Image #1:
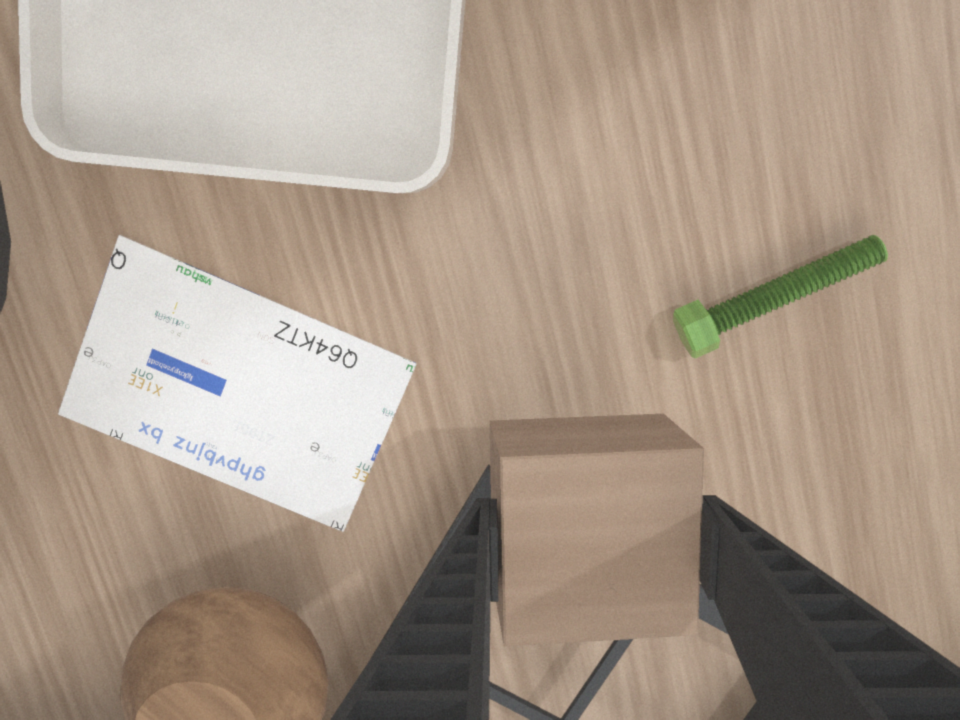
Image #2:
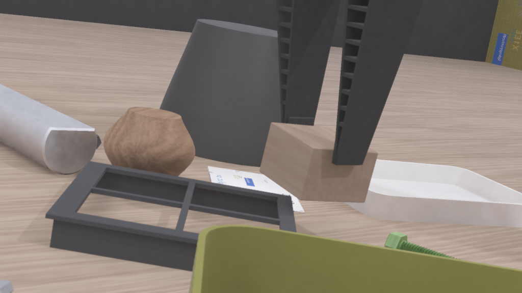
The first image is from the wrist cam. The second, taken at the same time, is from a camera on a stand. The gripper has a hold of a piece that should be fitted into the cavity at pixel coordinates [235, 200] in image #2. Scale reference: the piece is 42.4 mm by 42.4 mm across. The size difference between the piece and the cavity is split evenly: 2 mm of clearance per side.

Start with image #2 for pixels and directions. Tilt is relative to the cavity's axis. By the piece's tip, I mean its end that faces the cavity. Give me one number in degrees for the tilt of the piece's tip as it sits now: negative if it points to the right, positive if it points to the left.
+3°

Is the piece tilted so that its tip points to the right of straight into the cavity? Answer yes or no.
no

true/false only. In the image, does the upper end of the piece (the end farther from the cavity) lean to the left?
false

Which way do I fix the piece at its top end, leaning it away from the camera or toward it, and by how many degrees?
Away from the camera, 3°

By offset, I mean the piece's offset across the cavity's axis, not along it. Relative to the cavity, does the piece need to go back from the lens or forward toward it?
Forward toward the lens, 13.7 mm.

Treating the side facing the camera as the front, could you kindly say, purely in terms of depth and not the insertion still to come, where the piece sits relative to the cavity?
Behind it

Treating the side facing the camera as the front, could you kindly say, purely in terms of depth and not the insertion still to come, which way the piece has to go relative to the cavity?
Toward the front

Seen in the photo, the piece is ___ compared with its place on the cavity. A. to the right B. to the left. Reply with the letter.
A

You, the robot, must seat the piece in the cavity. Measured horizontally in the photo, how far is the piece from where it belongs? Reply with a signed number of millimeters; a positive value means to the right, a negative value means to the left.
+38.4 mm

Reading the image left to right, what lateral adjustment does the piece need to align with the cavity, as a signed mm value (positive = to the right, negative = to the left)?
-38.4 mm
